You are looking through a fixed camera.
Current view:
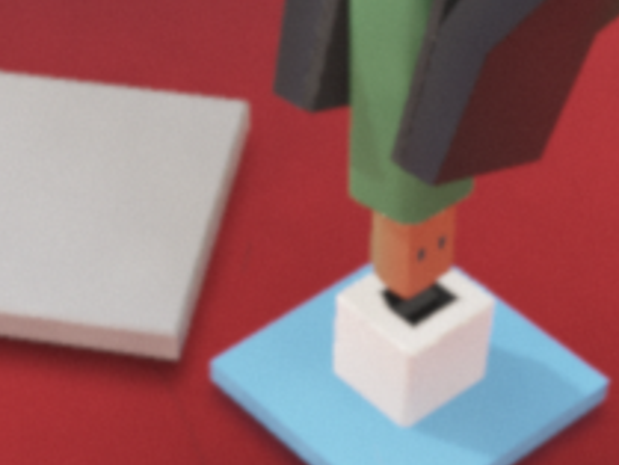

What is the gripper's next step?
Tilt the grasped connector's top 3° right and 8° toward the camera, pivoting on its tip. Twist it 2° clockwise, as seen from its top. Shift the grasped connector 1.3 mm right and 7.3 mm away from the camera. Then slide it straight in.

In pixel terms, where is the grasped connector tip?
[408, 274]

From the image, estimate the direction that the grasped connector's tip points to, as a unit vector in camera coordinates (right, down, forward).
[0.05, 0.74, 0.67]

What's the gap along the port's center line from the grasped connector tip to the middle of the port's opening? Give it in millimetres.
10.9 mm

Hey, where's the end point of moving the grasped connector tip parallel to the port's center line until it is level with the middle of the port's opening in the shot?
[402, 336]
